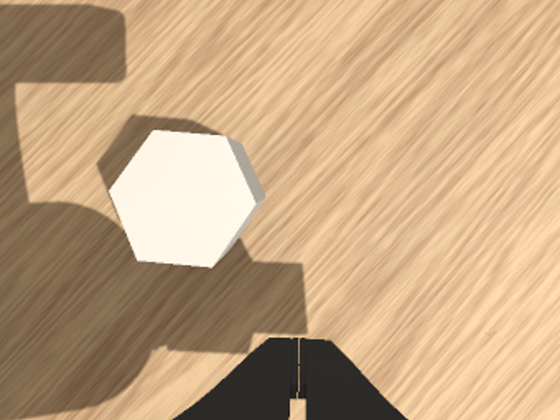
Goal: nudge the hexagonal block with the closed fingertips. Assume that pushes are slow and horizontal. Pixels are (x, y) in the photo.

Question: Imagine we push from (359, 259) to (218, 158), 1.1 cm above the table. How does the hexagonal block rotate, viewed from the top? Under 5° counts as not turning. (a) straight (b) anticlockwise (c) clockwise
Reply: b
